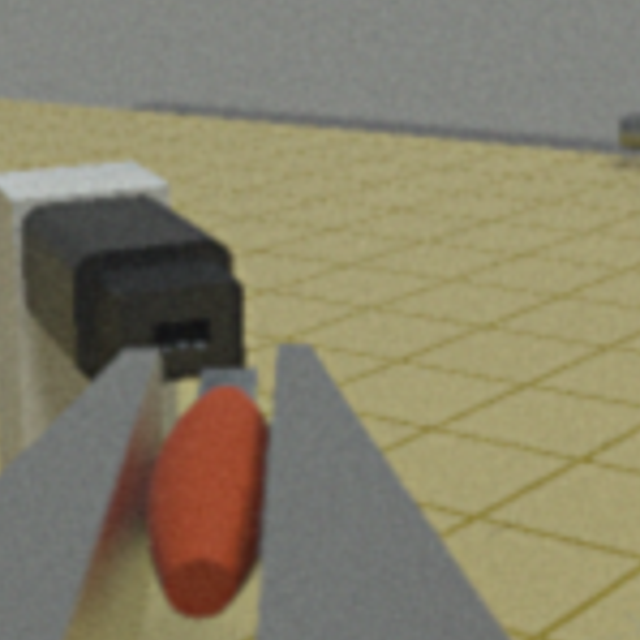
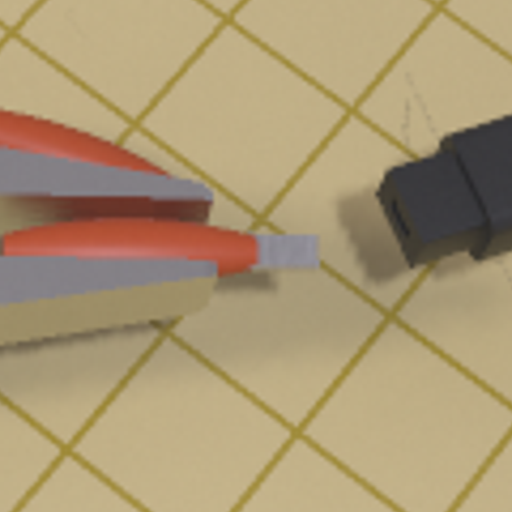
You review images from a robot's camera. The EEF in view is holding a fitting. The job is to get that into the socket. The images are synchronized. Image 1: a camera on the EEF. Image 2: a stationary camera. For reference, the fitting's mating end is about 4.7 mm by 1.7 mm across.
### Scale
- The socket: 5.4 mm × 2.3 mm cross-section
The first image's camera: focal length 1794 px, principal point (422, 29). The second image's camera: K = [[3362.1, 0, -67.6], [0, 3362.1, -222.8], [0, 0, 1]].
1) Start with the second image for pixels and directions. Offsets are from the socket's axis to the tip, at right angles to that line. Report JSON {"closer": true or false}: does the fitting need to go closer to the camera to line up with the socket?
{"closer": true}
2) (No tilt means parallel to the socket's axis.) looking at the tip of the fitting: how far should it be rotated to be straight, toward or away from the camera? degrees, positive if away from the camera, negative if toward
+7°
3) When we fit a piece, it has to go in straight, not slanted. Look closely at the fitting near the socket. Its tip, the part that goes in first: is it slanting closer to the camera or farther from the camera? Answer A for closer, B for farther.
A
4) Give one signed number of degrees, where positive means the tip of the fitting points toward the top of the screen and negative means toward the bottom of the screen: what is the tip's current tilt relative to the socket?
-18
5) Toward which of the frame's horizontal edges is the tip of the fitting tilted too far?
Toward the bottom edge
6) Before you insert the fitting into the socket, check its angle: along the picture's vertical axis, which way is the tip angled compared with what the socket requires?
Down
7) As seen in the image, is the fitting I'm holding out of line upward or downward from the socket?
downward
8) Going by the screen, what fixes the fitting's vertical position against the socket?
Bring it higher
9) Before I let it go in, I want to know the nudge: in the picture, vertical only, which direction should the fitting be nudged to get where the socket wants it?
Up
